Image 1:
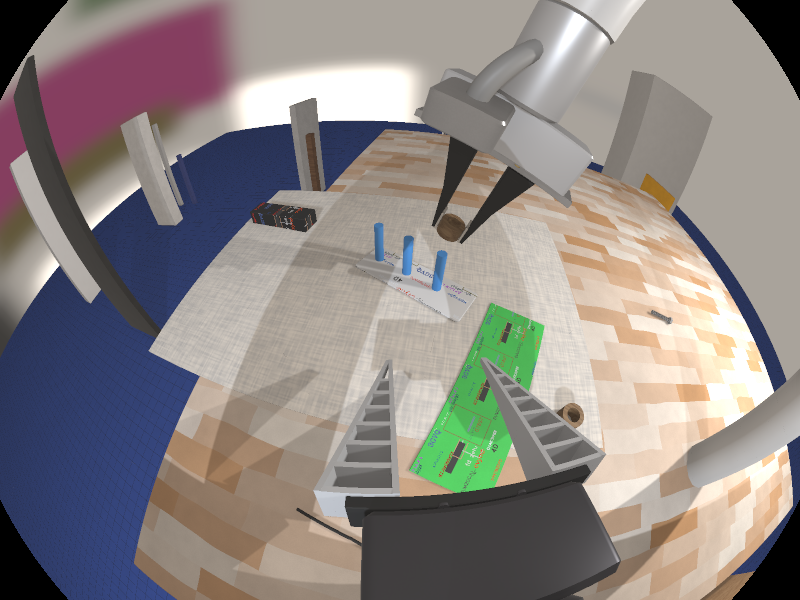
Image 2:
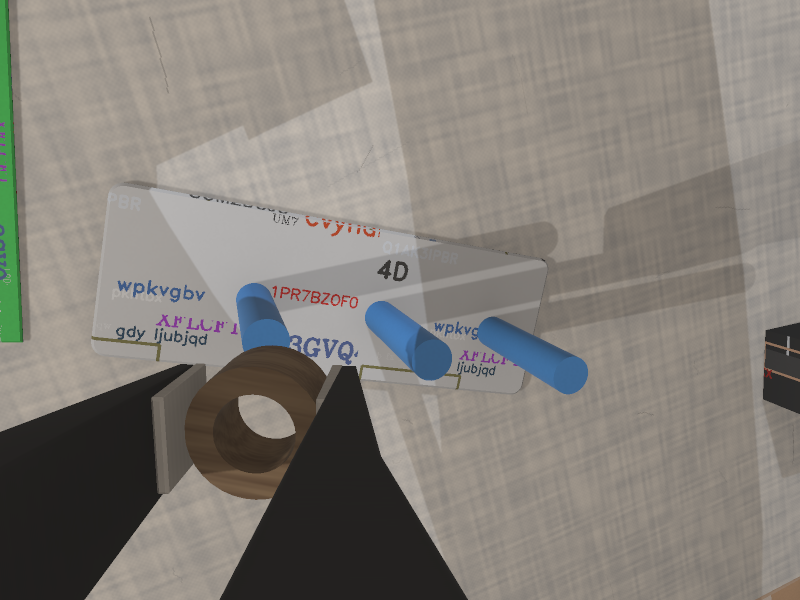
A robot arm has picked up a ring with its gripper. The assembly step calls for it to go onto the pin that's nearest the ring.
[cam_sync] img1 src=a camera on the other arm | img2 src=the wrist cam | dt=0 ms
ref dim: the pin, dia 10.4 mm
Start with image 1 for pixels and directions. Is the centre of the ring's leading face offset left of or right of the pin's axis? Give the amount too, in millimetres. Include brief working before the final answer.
Leading end at [447, 232], pin at [442, 253]
Gap along the axis ≈ 20.5 mm
Pushed straight on, it lands at [444, 249]
Its miss has a component of 1.8 px right
Scale that way ≈ 1.02 px/mm
Offset = 1.8 / 1.02 = 1.8 mm
=> right, 1.8 mm

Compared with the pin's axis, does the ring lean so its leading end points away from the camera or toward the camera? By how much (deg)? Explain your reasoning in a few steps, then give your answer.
Leading end at [447, 232]
10 mm back along its center line: [452, 225]
If it were straight, that would be at [449, 224]
The difference has a component of 0.6 px toward the camera
At about 0.57 px/mm, that's 0.6 / 0.57 = 1.1 mm
Its back end leans asin(1.1 / 10) = 6° that way, so its leading end points away from the camera
=> away, 6 deg

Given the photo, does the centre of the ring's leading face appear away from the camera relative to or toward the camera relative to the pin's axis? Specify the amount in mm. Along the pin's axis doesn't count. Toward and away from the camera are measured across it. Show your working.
Image 1: leading end at [447, 232], pin at [442, 253]
Image 2: leading end at [274, 404], pin at [266, 341]
Let g be the gap along the axis, d the offset away from image 1's camera, and s the offset to the right in image 1
s ≈ 1.7 mm
In image 1 it looks 20.2 mm out along the axis: 0.79 g + 0.62 d = 20.2
In image 2 it looks 11.7 mm out along the axis: 0.27 g + 0.96 d - 0.01 s = 11.7
Solving: g = 20.5 mm, d = 6.4 mm
=> away, 6.4 mm

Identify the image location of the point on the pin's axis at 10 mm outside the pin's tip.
[443, 245]

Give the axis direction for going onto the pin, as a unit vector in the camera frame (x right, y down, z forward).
[-0.03, 0.66, 0.75]

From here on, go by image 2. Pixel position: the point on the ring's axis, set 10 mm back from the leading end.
[261, 424]

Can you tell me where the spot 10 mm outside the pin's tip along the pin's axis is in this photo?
[270, 354]

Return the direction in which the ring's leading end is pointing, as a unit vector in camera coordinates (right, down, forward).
[0.02, -0.17, 0.99]

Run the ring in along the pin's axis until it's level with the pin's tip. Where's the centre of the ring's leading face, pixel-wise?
[266, 371]
